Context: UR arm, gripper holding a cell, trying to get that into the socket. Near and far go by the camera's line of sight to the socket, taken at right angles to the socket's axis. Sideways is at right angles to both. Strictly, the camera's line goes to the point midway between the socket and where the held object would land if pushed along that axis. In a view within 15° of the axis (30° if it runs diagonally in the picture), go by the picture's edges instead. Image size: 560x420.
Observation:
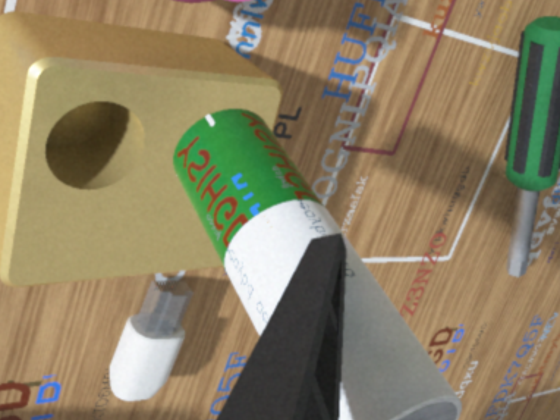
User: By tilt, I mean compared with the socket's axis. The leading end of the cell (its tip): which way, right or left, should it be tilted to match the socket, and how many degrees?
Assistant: Left, 10°

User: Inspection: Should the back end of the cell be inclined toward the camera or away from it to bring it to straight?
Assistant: The back end should be inclined 8° toward the camera.

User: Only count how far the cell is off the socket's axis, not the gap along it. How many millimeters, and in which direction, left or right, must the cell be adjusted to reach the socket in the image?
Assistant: 19 mm, left

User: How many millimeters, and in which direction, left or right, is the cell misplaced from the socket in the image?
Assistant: 19 mm, right
